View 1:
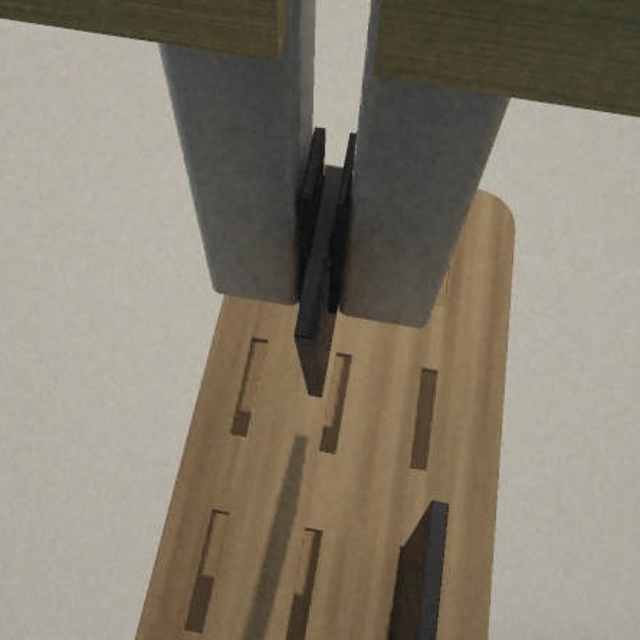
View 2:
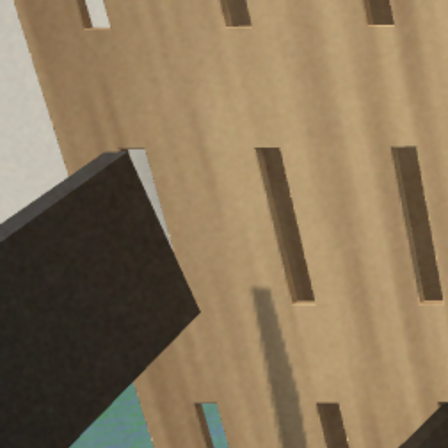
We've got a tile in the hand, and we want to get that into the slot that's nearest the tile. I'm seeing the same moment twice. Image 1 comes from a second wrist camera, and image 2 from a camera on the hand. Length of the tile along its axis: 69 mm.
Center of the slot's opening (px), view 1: x=336, y=402
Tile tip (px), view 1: x=325, y=342
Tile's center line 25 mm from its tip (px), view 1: x=324, y=318
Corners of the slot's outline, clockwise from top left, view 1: x=336, y=352, x=351, y=355, x=335, y=454, x=319, y=451
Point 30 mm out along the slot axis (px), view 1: x=343, y=348
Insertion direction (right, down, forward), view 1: [-0.02, 0.52, 0.85]
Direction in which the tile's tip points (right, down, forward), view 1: [0.02, 0.30, 0.95]
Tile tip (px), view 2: x=156, y=235
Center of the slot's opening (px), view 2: x=285, y=229
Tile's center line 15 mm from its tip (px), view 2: x=84, y=296
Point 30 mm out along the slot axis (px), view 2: x=155, y=284
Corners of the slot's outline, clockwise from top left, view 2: x=254, y=148, x=279, y=148, x=315, y=304, x=291, y=304
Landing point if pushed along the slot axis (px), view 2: x=252, y=201
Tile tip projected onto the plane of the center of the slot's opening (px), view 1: x=321, y=381
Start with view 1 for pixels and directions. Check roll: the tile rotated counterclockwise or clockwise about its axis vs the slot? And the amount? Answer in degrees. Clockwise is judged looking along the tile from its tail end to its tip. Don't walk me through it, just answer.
0°
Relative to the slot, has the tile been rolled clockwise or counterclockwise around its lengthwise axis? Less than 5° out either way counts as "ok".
ok
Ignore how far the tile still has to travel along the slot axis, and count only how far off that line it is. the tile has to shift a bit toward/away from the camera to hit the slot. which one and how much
toward, 4 mm
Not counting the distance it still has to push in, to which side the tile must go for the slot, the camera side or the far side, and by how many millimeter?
To the camera side, 4 mm.
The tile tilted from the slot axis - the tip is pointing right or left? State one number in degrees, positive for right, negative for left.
1
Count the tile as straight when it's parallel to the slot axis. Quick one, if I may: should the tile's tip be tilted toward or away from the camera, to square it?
Toward
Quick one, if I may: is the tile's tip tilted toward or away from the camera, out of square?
Away
